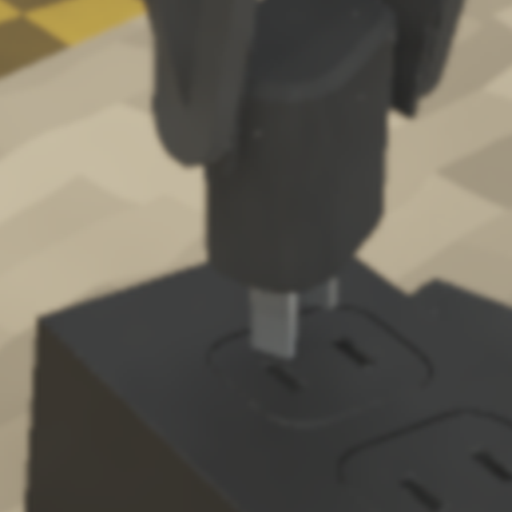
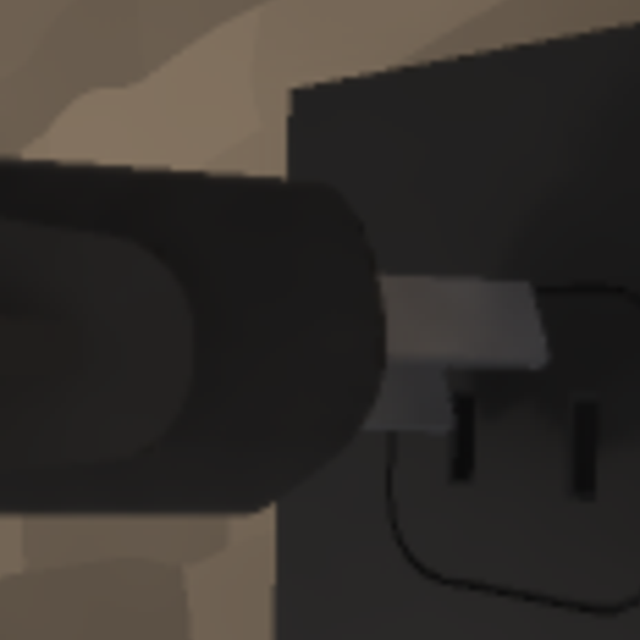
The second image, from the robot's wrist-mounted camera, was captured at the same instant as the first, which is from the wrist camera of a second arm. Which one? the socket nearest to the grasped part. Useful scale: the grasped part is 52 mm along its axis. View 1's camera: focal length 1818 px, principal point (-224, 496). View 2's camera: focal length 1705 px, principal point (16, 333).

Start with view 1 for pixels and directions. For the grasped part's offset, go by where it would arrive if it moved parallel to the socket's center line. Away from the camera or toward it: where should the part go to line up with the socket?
Toward it
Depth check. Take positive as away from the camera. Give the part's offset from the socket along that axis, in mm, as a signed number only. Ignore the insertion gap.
+4.3
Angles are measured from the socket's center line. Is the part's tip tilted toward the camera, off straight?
No.
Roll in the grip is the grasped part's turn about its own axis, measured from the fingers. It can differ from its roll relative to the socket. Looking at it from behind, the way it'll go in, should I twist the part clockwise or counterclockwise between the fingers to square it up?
clockwise
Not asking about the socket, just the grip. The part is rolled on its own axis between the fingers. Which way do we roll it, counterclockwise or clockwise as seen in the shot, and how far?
Clockwise, 24.8°
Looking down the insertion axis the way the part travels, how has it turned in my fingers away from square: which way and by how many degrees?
Counterclockwise, 24.8 degrees
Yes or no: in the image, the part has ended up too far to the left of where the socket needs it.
Yes
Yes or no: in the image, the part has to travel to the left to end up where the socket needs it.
No
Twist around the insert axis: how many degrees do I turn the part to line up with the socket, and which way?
24.8°, clockwise
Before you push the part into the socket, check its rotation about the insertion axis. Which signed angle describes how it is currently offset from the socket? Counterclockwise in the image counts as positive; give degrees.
+24.8°
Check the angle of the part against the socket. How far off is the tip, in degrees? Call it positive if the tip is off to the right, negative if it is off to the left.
+6.8°
